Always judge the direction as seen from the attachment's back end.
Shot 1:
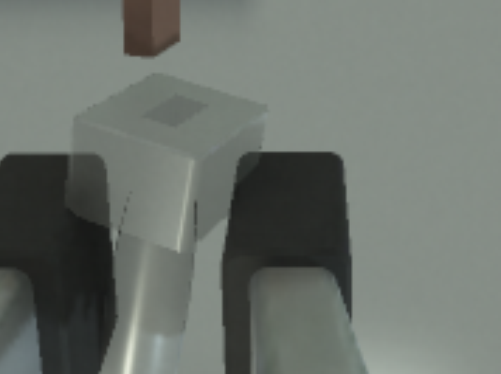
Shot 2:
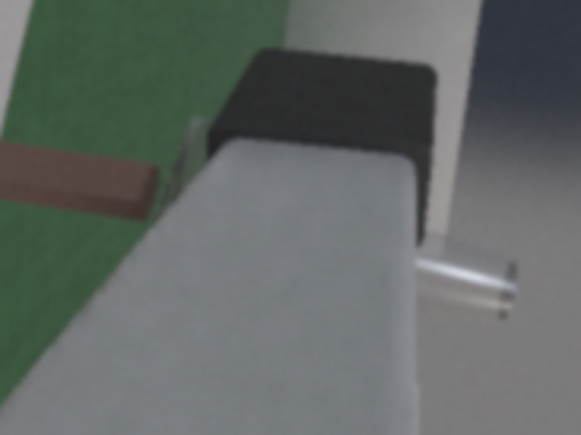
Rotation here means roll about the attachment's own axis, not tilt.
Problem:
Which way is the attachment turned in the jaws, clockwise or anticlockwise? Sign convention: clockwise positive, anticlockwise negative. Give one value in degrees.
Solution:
-20.0

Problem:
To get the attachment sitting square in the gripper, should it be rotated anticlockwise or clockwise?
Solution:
clockwise
